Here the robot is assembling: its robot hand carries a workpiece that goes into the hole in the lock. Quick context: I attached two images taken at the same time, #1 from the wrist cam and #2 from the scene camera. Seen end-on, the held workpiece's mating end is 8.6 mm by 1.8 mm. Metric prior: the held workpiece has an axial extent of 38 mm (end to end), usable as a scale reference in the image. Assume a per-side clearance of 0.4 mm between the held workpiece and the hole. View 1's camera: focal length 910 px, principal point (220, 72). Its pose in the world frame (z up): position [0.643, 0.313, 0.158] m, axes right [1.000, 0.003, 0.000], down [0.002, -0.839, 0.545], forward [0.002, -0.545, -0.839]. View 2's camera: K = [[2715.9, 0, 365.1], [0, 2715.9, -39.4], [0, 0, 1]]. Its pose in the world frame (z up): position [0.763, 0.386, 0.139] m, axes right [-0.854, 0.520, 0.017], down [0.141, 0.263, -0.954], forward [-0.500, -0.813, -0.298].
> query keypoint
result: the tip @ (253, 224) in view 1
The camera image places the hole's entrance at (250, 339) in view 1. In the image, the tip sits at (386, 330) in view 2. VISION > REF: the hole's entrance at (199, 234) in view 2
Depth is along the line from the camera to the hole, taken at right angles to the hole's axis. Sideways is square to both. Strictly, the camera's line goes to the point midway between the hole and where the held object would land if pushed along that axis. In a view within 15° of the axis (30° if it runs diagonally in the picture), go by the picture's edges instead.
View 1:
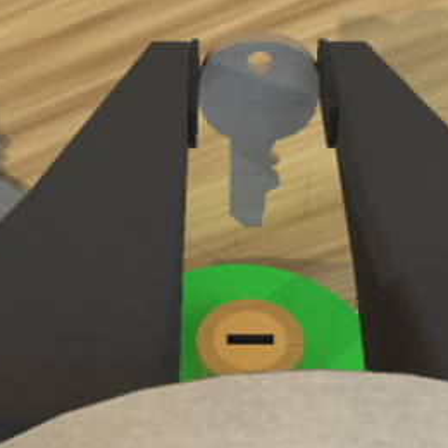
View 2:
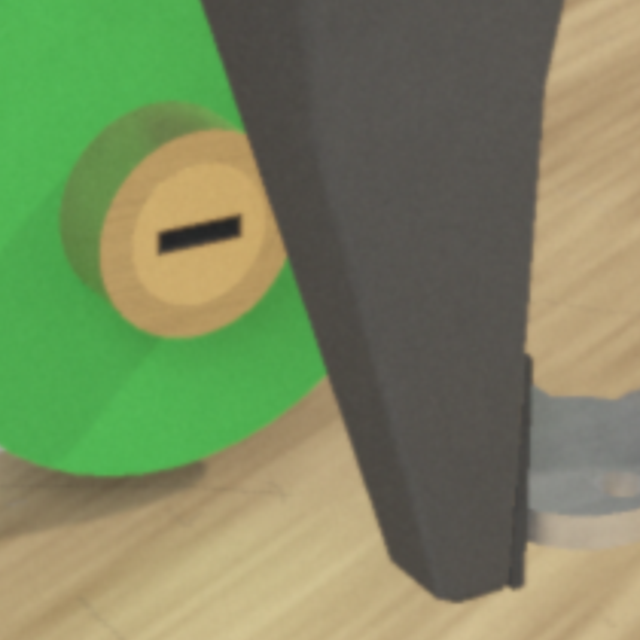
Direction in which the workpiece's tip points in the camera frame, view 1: [-0.01, 0.84, 0.54]
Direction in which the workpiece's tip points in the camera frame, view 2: [-0.52, -0.27, 0.81]
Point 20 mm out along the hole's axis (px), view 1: (252, 266)
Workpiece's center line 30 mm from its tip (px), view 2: (588, 477)
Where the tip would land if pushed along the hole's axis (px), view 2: (200, 198)
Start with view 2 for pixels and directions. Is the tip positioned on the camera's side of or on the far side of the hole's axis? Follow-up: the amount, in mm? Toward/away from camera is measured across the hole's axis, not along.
Camera's side, 2.3 mm
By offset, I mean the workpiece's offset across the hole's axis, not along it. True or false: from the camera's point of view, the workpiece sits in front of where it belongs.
True
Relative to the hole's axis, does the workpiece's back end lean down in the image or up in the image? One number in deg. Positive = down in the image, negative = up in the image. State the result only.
0
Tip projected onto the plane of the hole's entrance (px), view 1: (249, 354)
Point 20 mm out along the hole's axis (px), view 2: (302, 310)
